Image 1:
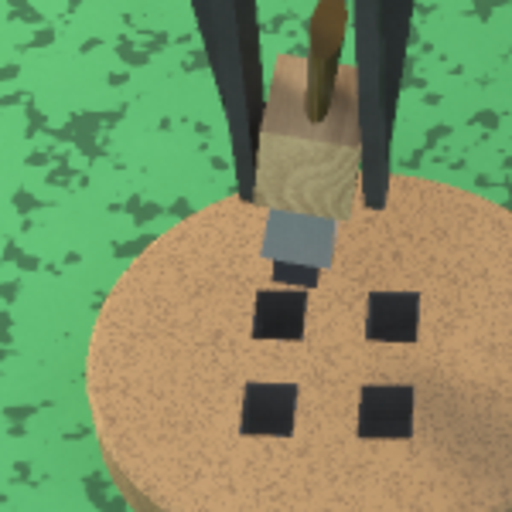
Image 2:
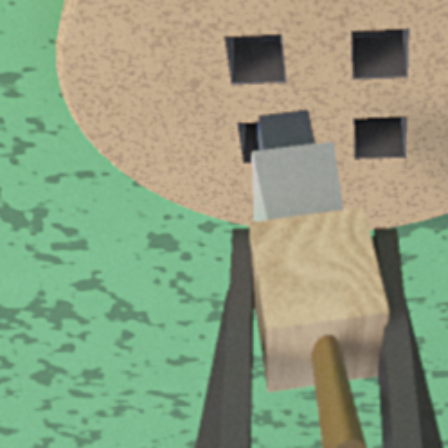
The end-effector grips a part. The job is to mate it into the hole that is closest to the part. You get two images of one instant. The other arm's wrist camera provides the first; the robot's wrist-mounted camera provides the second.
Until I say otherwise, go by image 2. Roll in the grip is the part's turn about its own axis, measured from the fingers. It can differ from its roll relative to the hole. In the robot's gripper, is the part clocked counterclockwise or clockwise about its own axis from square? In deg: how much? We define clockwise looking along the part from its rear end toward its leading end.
0.0°

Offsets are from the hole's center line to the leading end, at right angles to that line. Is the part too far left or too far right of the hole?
right

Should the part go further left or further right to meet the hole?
left

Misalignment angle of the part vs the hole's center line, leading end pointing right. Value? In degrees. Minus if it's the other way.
-8.8

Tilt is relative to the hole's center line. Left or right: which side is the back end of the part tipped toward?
Right

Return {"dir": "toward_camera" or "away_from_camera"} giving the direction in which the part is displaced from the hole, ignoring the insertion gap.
{"dir": "away_from_camera"}

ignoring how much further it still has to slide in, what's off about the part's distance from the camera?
it's too far
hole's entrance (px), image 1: [279, 314]
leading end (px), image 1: [298, 264]
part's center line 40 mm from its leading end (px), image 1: [326, 41]
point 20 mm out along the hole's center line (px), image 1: [269, 215]
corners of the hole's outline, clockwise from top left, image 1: [258, 290], [307, 291], [302, 339], [252, 338]
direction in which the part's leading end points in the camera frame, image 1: [-0.09, 0.51, 0.85]
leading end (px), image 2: [282, 132]
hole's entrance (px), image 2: [256, 60]
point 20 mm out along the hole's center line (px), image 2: [253, 182]
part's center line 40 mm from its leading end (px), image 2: [342, 440]
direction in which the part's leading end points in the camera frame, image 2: [-0.15, -0.70, 0.69]
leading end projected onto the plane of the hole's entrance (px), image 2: [282, 64]
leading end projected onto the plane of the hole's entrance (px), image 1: [303, 320]
